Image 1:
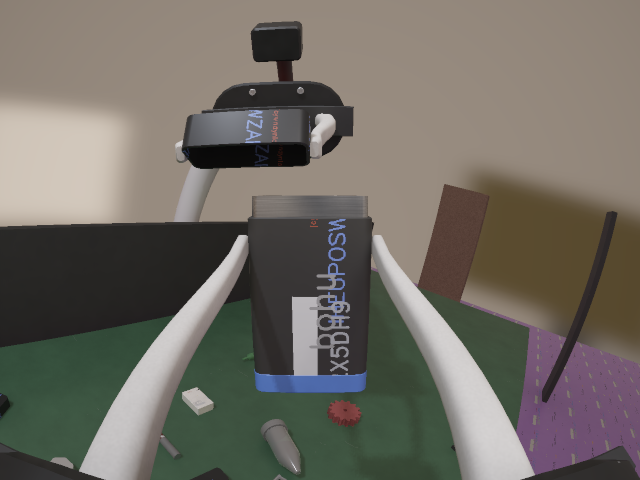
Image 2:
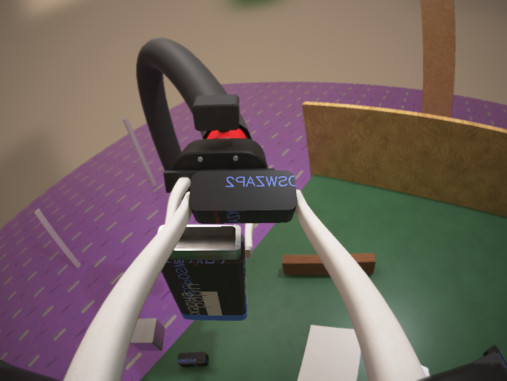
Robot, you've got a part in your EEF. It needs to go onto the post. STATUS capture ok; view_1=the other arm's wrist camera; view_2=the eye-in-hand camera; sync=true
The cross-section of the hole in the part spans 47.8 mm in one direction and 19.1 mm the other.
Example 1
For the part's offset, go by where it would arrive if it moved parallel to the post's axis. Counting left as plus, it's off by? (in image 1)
26.0 mm
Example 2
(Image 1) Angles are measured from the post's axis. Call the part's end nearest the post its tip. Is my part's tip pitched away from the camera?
No.
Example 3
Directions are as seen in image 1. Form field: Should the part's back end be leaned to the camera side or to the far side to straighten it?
The back end should be leaned 20° to the camera side.
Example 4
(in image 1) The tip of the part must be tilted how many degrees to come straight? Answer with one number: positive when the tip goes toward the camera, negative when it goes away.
-20°
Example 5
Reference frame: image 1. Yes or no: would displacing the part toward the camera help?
No
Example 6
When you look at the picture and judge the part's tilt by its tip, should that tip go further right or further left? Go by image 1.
The tip should go further right.
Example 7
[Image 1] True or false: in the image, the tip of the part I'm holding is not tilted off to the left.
False
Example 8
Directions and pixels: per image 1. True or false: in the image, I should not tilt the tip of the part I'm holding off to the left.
True
